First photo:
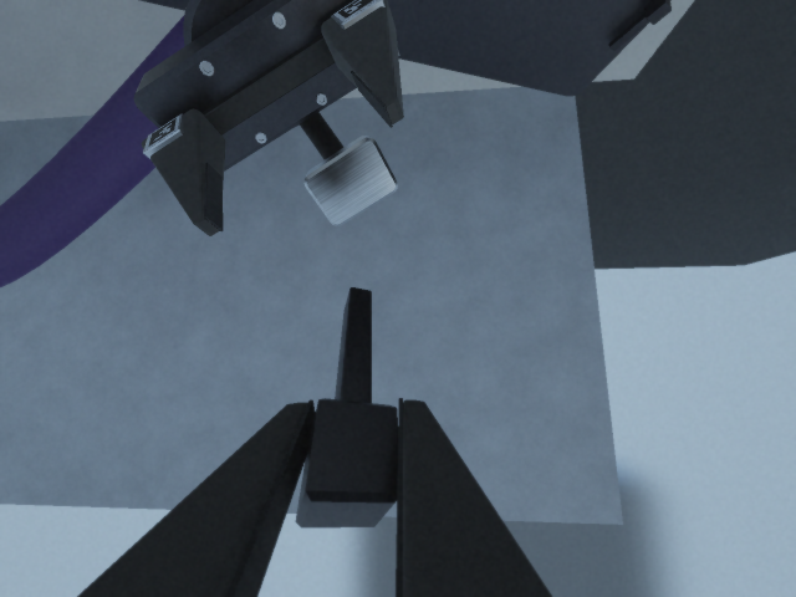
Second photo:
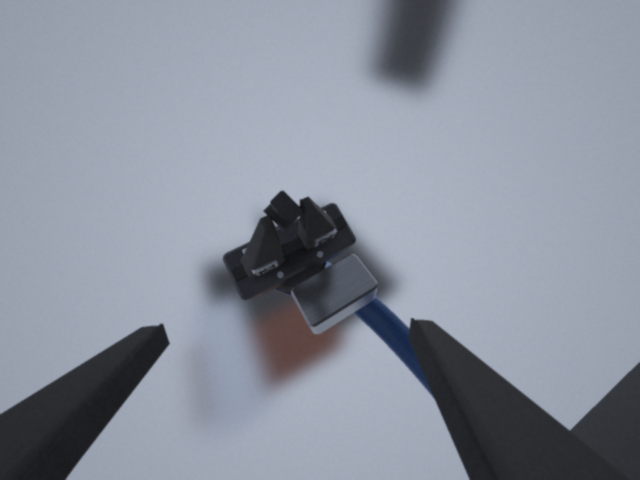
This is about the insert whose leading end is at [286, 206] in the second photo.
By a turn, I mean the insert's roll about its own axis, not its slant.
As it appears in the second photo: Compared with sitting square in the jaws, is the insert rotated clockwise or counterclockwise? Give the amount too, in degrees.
counterclockwise, 20°
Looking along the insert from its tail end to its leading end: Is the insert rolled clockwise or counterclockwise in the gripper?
clockwise
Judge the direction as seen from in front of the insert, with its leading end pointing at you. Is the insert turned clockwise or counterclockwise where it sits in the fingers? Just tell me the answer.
counterclockwise
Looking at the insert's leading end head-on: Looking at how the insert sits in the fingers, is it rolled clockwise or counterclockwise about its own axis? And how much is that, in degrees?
counterclockwise, 20°
